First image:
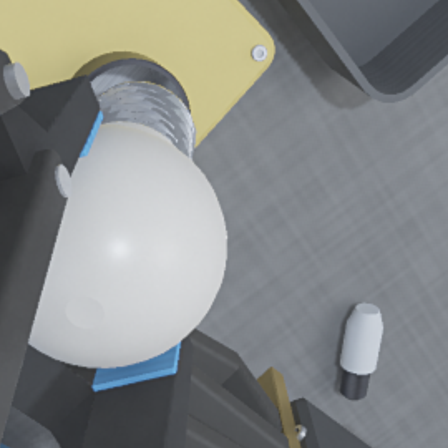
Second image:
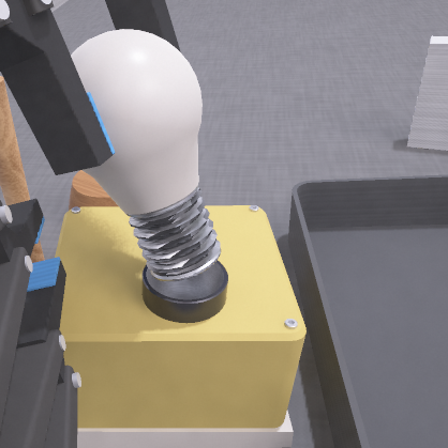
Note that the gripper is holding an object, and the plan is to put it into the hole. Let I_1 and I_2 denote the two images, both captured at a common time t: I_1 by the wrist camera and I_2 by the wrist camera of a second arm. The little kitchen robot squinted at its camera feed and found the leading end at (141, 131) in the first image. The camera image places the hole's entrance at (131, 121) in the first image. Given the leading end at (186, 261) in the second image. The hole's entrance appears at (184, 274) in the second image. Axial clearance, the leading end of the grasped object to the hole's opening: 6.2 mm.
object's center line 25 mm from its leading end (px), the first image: (127, 177)
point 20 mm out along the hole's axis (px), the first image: (153, 144)
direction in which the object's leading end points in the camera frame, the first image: [-0.01, -0.50, 0.87]
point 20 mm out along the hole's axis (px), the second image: (187, 226)
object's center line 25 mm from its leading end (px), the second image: (160, 197)
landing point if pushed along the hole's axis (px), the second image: (185, 276)
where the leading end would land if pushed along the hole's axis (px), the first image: (134, 124)
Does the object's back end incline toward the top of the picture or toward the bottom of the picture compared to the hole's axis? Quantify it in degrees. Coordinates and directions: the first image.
7° down
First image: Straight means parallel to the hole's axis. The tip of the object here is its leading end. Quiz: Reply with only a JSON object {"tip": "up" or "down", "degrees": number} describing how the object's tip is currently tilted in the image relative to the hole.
{"tip": "up", "degrees": 7}
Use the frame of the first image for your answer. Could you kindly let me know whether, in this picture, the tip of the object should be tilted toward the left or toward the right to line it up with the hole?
The tip should be tilted toward the left.
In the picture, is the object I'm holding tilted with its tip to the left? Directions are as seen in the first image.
No
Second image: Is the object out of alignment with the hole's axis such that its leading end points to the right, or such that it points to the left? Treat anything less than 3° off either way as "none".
right
